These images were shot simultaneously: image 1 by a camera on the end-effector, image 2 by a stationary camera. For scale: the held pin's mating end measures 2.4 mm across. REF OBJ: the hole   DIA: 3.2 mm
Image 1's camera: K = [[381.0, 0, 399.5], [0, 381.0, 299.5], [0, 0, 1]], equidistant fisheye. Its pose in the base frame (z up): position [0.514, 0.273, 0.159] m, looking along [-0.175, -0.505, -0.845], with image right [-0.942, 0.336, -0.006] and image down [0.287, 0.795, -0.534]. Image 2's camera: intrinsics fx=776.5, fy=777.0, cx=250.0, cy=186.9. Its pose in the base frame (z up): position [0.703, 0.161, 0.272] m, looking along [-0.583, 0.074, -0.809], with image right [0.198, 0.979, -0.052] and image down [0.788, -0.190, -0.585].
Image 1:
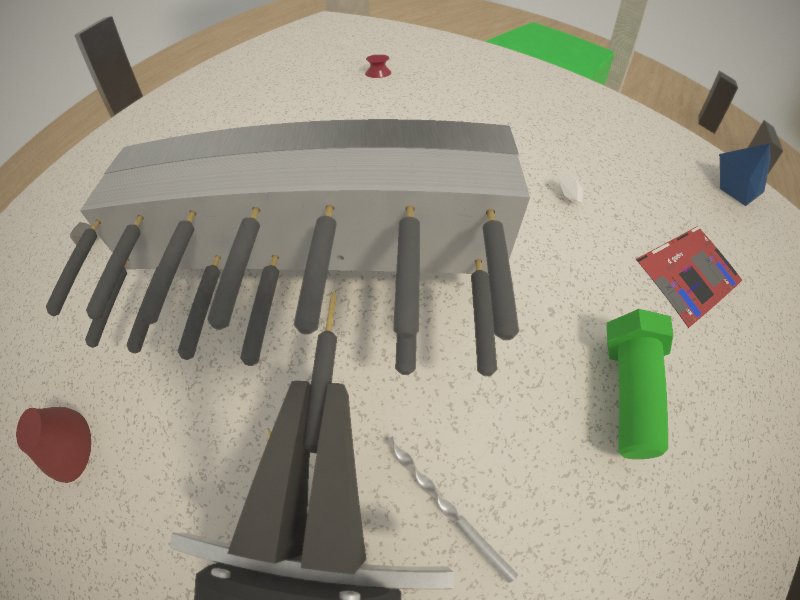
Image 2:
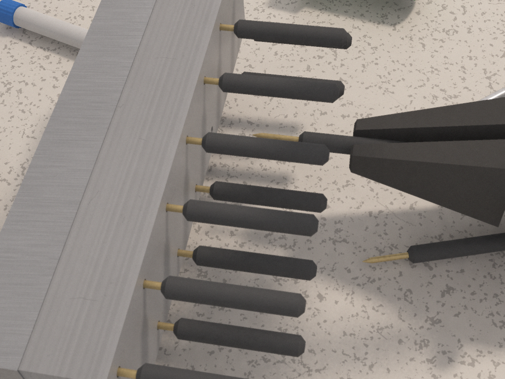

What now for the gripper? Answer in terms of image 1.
It's lined up and straight, so push it straight in.

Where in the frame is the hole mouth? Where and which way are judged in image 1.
[339, 257]

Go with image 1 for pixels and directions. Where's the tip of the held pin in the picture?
[334, 290]

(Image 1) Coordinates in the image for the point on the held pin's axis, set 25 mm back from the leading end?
[325, 349]

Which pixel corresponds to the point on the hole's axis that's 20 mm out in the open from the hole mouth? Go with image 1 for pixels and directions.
[333, 299]

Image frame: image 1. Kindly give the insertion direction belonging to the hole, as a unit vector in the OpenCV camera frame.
[0.04, -0.84, 0.53]

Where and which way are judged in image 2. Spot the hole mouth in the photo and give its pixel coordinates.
[211, 130]

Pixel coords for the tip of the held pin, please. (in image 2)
[252, 134]

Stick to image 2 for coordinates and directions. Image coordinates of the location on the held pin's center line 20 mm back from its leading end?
[303, 140]

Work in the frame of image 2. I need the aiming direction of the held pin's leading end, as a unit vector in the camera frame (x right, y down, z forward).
[-0.98, -0.12, 0.15]

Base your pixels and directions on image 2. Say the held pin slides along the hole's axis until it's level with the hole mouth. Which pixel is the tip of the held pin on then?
[211, 130]

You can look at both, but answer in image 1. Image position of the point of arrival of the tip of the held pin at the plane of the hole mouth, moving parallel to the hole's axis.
[339, 257]
